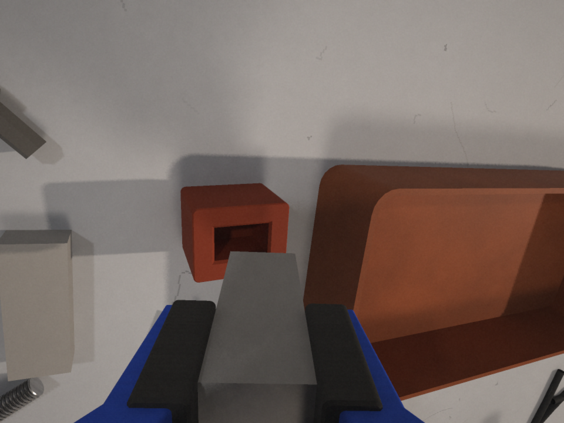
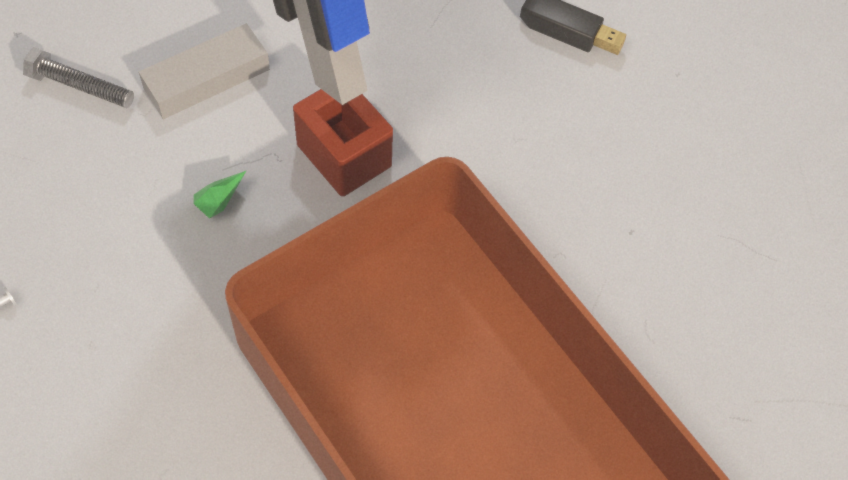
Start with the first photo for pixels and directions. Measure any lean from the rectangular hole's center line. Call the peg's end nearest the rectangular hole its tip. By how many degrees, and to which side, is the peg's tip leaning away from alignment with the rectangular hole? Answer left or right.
20 degrees, right
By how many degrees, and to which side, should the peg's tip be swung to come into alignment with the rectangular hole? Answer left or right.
20 degrees, left
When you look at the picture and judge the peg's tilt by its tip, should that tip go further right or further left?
The tip should go further left.
